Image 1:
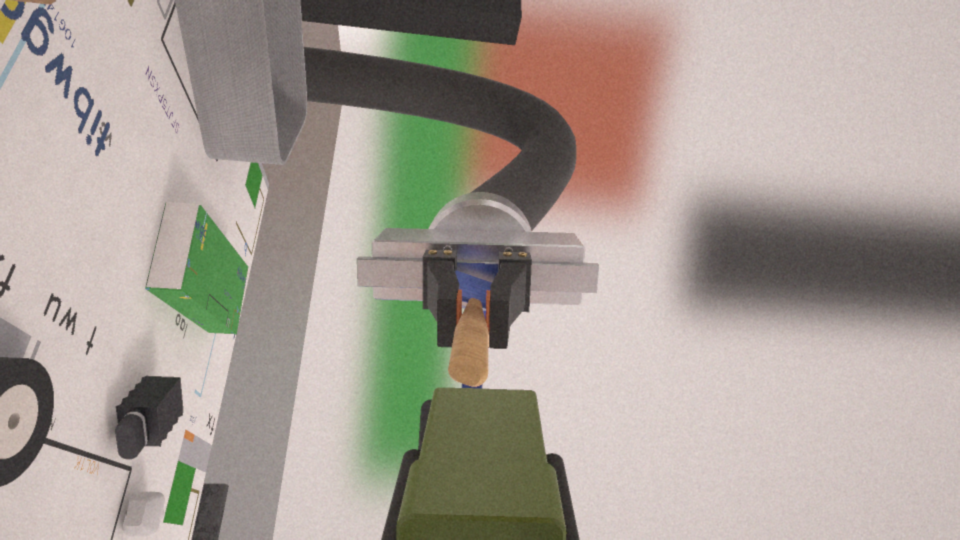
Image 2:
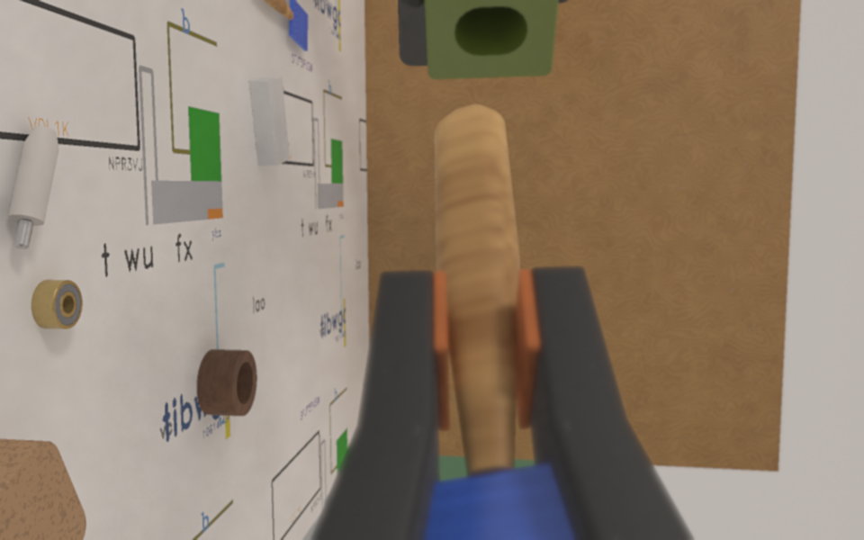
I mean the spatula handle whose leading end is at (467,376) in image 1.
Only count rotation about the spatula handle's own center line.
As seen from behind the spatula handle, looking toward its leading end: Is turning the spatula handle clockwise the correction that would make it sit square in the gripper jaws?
yes

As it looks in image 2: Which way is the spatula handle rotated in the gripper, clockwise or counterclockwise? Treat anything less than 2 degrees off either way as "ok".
counterclockwise
